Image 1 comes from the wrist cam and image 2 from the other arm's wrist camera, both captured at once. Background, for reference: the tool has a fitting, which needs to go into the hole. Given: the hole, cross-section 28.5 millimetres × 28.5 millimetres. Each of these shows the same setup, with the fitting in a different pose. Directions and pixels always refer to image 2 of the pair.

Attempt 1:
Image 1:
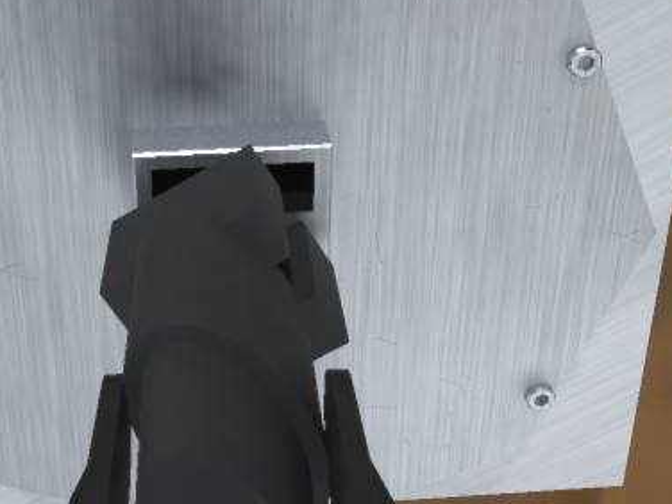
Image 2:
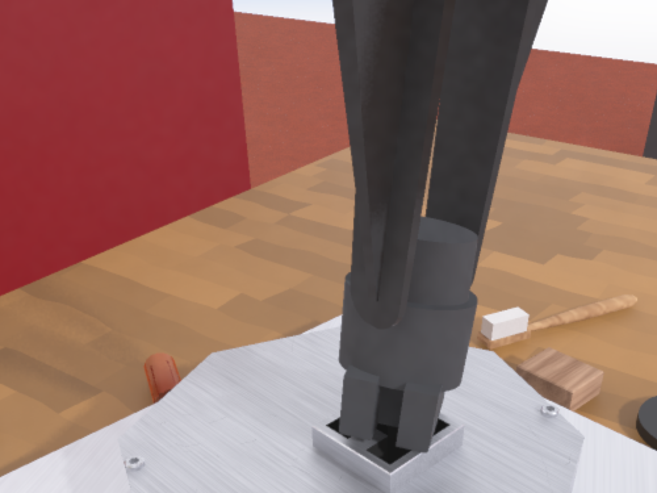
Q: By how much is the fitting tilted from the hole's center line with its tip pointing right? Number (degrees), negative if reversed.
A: -5.3

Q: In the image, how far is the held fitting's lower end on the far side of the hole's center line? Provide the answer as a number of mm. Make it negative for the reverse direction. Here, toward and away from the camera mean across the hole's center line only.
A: 1.5

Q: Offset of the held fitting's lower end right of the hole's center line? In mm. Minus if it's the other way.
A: 1.4

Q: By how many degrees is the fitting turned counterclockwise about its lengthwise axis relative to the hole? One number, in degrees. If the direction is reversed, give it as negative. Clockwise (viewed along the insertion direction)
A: 30.6

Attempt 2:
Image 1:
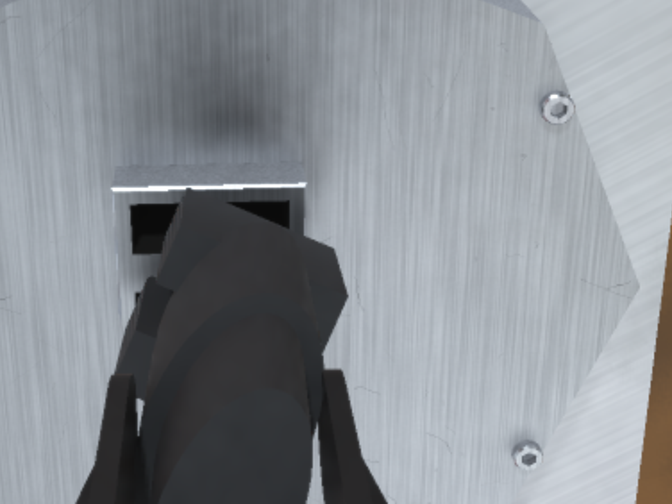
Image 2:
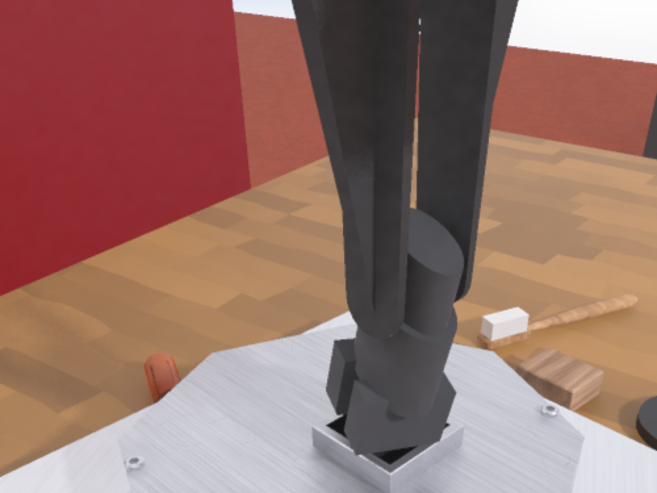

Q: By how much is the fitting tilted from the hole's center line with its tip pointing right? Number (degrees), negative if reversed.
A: -9.9

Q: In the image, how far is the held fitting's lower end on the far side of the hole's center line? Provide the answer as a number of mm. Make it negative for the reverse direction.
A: -2.2

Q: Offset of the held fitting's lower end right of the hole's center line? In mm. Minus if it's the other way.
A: -2.3

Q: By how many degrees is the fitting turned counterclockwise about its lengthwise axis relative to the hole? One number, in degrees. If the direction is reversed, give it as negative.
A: -24.4
